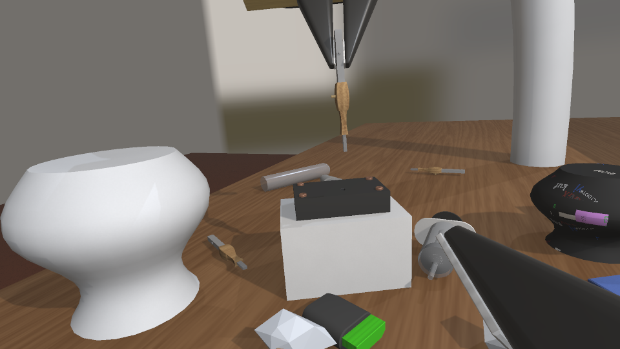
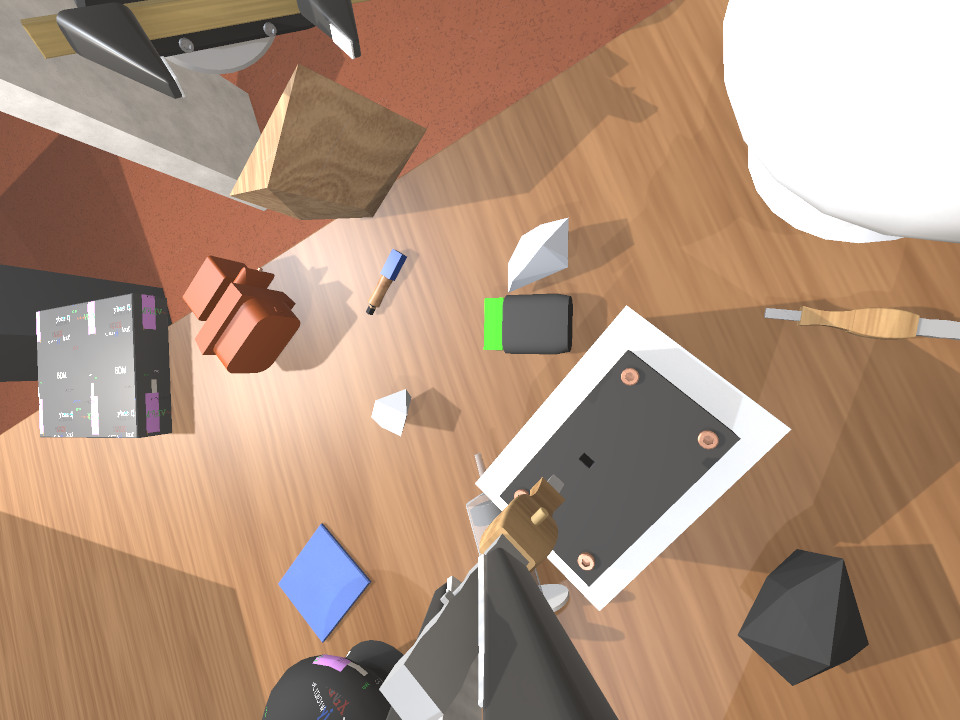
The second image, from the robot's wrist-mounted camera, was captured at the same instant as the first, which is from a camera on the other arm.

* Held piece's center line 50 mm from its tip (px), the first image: (340, 70)
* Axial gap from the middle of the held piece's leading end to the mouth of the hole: 26.1 mm

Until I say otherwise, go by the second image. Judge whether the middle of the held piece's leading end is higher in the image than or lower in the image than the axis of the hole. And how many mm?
Higher, 0.1 mm
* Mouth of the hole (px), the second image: (587, 460)
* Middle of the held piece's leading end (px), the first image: (345, 151)
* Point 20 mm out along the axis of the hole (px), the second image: (575, 477)

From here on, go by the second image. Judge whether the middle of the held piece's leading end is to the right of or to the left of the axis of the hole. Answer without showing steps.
Left

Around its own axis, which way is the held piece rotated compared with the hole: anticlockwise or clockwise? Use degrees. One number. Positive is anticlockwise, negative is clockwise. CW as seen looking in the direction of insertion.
-1
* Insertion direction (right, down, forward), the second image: [0.38, 0.00, 0.93]
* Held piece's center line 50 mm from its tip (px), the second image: (491, 579)
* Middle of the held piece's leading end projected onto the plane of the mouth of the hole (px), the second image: (575, 459)
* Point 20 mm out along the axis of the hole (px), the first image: (341, 160)

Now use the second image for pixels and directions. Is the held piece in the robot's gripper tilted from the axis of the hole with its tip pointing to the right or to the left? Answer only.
Left

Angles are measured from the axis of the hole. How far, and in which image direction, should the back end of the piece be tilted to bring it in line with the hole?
2° to the left
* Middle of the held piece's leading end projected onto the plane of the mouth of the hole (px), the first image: (346, 190)
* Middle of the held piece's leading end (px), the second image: (556, 481)
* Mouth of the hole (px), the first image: (342, 189)
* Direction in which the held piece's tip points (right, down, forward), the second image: [0.34, -0.01, 0.94]

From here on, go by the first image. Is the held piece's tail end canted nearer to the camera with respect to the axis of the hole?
No

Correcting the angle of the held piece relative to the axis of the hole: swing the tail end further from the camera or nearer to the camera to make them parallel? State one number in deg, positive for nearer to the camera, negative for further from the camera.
2

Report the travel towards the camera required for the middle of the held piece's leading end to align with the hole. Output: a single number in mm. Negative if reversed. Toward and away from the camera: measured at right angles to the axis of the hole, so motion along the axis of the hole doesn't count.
-2.3

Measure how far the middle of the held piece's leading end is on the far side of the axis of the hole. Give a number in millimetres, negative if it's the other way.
-2.3
